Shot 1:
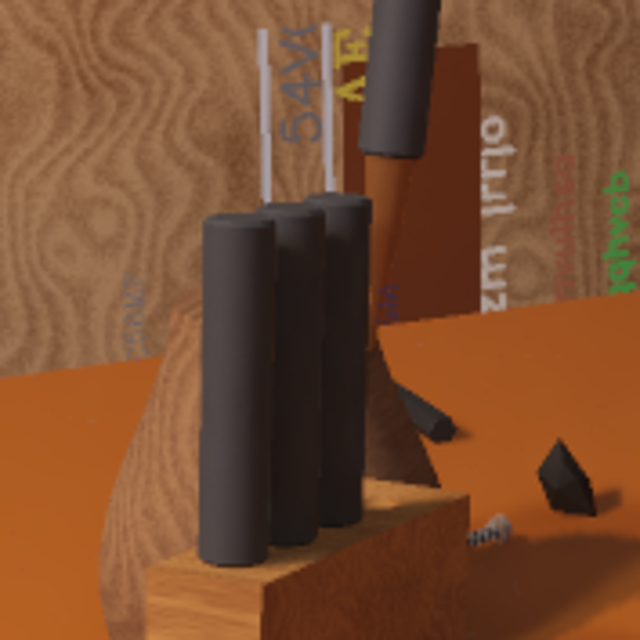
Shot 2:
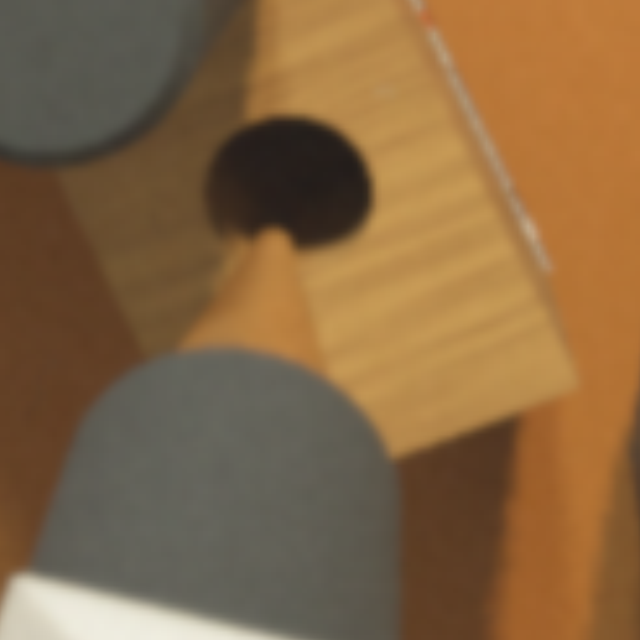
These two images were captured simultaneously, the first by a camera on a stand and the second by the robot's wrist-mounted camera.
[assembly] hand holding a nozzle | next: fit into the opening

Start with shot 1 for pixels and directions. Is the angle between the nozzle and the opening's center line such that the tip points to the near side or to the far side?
near side

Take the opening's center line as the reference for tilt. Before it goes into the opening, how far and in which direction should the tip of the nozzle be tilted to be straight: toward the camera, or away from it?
3° away from the camera

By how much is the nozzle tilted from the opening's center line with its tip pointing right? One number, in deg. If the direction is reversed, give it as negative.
-4

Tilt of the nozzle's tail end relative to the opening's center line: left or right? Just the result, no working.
right
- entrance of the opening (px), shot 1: (372, 502)
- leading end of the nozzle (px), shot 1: (369, 349)
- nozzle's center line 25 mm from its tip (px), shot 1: (381, 238)
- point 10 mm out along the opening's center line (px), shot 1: (374, 459)
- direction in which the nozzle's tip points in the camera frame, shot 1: [-0.12, 0.98, 0.15]
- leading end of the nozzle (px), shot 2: (272, 248)
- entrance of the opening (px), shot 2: (288, 193)
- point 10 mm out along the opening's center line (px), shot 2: (282, 215)
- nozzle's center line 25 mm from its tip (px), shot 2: (251, 372)
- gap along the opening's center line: 35.1 mm
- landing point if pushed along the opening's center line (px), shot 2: (293, 168)
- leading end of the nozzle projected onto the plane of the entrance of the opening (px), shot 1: (365, 503)

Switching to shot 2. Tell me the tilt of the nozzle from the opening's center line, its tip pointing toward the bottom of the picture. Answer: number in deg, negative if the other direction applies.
-6
